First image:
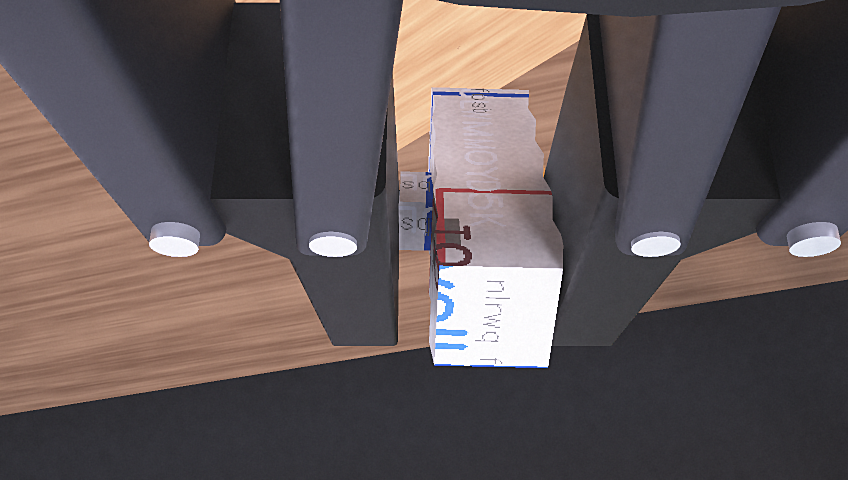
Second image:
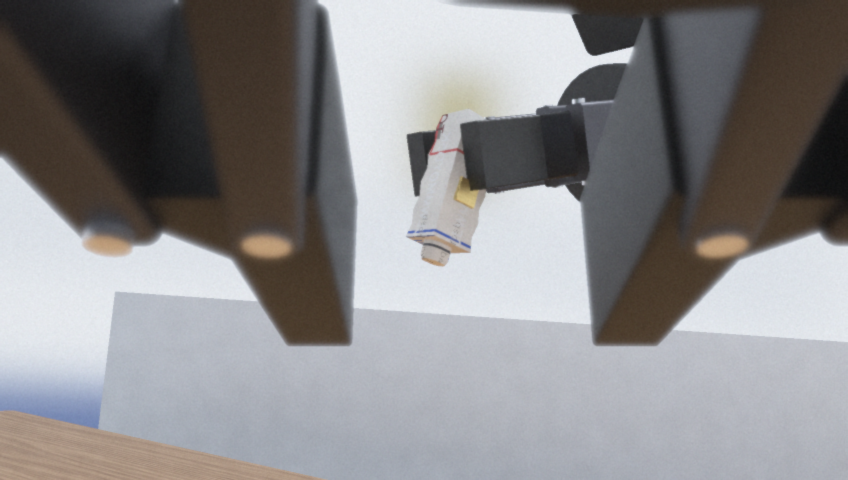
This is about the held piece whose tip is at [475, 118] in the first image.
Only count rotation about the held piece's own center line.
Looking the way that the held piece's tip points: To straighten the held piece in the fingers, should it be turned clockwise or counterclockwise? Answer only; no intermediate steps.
counterclockwise
